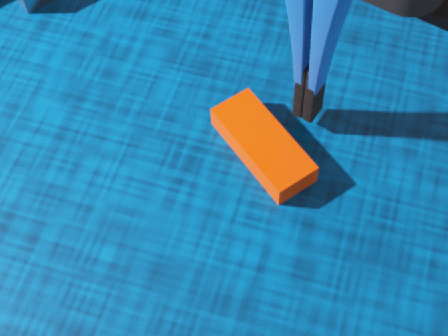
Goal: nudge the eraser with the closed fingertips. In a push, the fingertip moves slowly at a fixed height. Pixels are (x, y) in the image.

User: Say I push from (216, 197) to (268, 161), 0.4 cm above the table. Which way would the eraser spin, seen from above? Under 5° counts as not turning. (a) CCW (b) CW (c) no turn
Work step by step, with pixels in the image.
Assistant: In the image, it goes mostly right.
The center of mass is at (262, 144).
The push's line passes below the center of mass.
Pushing right, below the center of mass, turns it counterclockwise.
Answer: a
